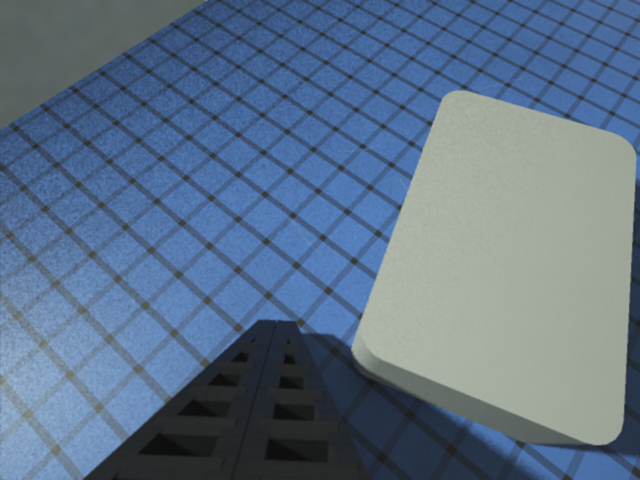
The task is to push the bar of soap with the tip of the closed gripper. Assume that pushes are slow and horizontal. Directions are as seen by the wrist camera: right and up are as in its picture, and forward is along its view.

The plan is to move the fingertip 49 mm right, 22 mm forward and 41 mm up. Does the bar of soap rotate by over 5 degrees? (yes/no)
yes

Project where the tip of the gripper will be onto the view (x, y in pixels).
[444, 185]

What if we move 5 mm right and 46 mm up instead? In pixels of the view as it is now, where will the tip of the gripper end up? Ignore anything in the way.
[297, 157]

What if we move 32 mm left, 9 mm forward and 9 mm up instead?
[163, 296]
